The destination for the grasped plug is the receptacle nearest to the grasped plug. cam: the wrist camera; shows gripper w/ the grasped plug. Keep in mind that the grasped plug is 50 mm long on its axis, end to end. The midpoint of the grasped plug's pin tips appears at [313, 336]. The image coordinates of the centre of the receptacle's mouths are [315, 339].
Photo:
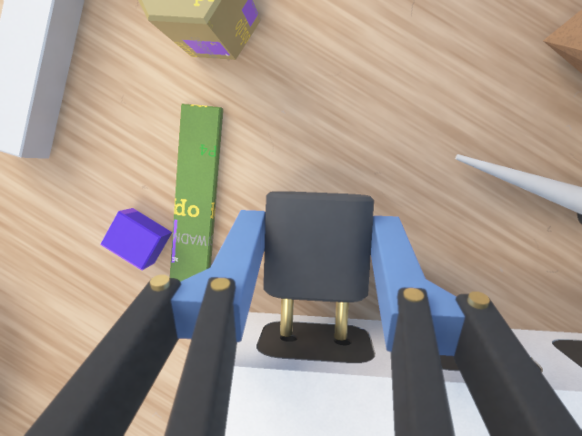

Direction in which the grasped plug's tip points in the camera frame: [-0.04, 0.99, 0.12]
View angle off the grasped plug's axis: 67°
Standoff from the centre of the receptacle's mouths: 1.3 mm
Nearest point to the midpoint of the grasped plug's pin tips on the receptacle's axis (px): [315, 336]
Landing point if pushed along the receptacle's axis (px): [313, 340]

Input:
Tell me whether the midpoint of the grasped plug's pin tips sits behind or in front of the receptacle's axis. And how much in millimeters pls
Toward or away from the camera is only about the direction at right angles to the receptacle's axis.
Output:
0.8 mm in front

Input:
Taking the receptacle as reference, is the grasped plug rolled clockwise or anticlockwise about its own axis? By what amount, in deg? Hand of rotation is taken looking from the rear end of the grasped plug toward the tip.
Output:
0°

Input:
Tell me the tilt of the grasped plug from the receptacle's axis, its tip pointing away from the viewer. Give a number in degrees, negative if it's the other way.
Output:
0
